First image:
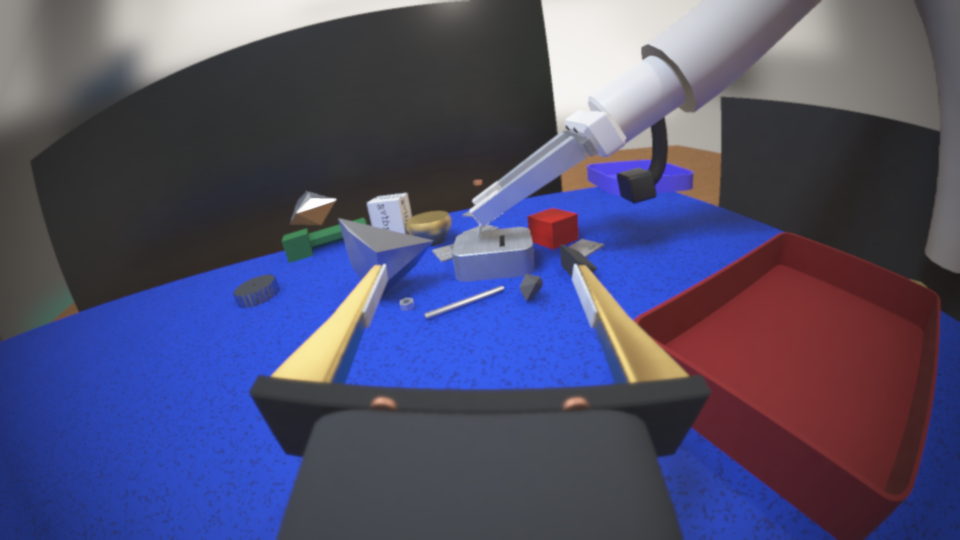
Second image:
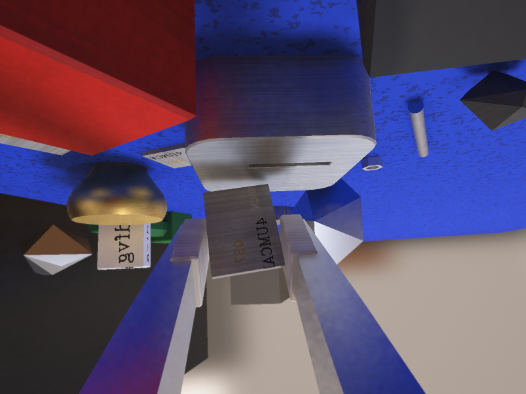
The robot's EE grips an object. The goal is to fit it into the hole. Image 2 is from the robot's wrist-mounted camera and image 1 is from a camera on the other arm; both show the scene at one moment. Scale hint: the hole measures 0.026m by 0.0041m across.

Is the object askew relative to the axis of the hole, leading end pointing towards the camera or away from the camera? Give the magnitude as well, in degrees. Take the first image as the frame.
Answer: 7.8° away

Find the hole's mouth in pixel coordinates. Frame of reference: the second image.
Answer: (289, 165)

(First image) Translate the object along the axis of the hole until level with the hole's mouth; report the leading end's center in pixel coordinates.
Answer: (479, 235)

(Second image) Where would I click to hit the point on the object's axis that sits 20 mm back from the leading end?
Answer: (243, 238)

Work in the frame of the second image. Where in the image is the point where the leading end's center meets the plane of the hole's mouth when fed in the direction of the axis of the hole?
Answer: (235, 181)

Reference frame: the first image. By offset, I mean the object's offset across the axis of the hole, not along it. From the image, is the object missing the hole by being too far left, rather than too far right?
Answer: Yes

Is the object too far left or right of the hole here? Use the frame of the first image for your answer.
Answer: left

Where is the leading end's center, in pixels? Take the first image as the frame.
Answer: (479, 232)

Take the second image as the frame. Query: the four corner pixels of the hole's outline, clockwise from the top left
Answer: (248, 164), (331, 162), (328, 165), (248, 168)

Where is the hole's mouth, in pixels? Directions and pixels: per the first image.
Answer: (502, 240)

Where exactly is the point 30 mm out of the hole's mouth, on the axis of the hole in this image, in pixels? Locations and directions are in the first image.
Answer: (497, 205)

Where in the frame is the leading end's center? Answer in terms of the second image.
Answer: (236, 189)

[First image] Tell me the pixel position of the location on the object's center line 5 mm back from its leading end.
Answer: (480, 227)

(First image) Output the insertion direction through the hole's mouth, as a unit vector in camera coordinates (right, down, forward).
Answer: [0.13, 0.90, 0.41]

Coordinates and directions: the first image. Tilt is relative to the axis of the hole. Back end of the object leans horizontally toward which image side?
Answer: Right

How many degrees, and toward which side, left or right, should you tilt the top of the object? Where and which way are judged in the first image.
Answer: 19.0 degrees, left

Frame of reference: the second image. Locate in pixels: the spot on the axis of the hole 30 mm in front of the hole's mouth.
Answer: (295, 260)

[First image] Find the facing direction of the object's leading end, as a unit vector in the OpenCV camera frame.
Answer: [-0.20, 0.83, 0.52]

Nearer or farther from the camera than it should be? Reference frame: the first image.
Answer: farther

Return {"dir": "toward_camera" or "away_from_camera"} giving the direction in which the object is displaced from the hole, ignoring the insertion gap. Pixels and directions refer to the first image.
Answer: {"dir": "away_from_camera"}

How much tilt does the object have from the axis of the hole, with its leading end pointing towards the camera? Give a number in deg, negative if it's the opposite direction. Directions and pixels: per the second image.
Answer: -19.2
